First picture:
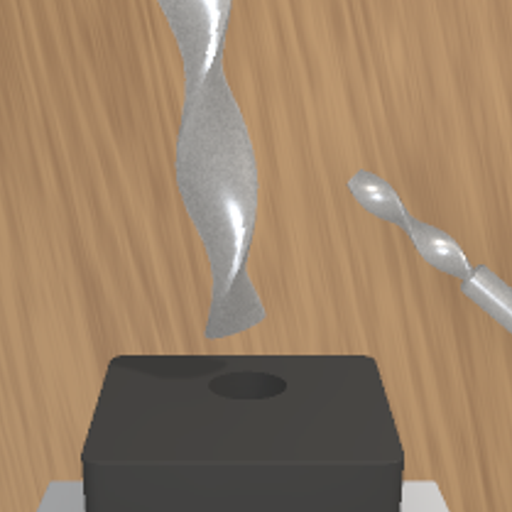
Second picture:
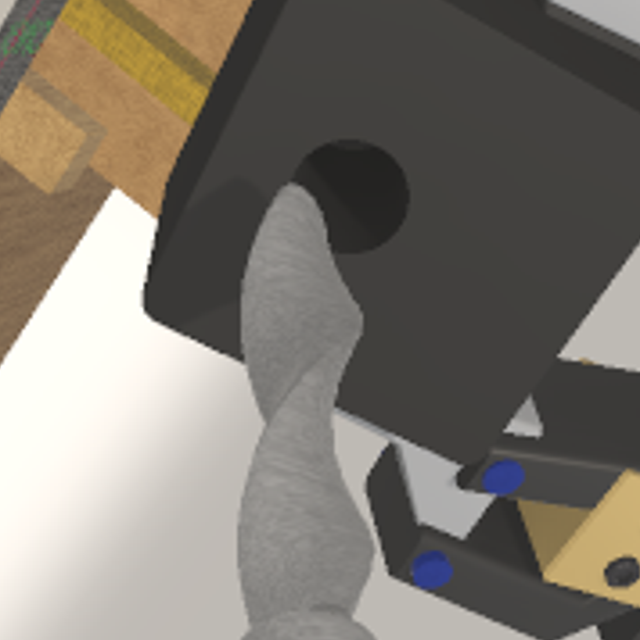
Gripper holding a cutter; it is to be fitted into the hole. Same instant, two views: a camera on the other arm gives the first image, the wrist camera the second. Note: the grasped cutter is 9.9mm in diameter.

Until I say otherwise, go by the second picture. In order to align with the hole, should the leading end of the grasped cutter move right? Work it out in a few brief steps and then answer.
Leading end at (300, 234), hole at (349, 198)
Gap along the axis ≈ 7.1 mm
Pushed straight in, it lands at (304, 194)
Its miss has a component of 45.4 px left
Scale that way ≈ 11.6 px/mm
Offset = 45.4 / 11.6 = 3.9 mm
So: yes
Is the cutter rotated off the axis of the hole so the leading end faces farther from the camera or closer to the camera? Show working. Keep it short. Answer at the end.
Leading end at (300, 234)
30 mm back along its center line: (305, 491)
If it were straight, that would be at (282, 440)
The difference has a component of 51.9 px farther from the camera
At about 11.55 px/mm, that's 51.9 / 11.55 = 4.5 mm
Its tail end leans asin(4.5 / 30) = 9° that way, so its leading end points closer to the camera
So: closer
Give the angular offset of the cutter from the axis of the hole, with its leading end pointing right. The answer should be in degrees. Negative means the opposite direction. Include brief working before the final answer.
Leading end at (300, 234)
30 mm back along its center line: (305, 491)
If it were straight, that would be at (282, 440)
The difference has a component of 26.0 px right
At about 13.92 px/mm, that's 26.0 / 13.92 = 1.9 mm
Its tail end leans asin(1.9 / 30) = 4° that way, so its leading end points left
So: -4
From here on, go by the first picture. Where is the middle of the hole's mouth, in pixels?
(247, 385)
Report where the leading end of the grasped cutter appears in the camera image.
(235, 325)
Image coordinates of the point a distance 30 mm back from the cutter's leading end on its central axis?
(205, 88)
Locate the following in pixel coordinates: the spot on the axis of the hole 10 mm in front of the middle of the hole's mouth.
(247, 311)
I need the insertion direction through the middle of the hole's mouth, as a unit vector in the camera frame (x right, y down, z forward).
[0.00, 0.88, 0.48]
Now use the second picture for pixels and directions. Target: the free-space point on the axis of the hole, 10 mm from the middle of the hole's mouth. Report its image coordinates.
(346, 255)
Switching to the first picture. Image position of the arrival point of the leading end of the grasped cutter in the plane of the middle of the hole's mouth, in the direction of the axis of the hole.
(235, 375)
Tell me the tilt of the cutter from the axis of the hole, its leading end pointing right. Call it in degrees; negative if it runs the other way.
6
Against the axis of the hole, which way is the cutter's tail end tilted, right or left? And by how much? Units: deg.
left, 6°
